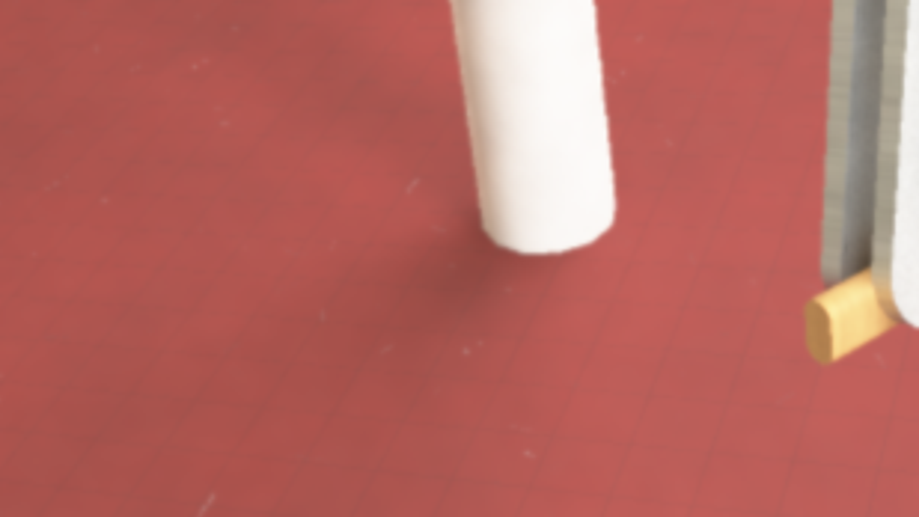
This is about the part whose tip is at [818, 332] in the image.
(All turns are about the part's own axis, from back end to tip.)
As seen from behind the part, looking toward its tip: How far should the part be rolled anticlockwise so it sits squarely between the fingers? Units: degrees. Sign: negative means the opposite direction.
-16
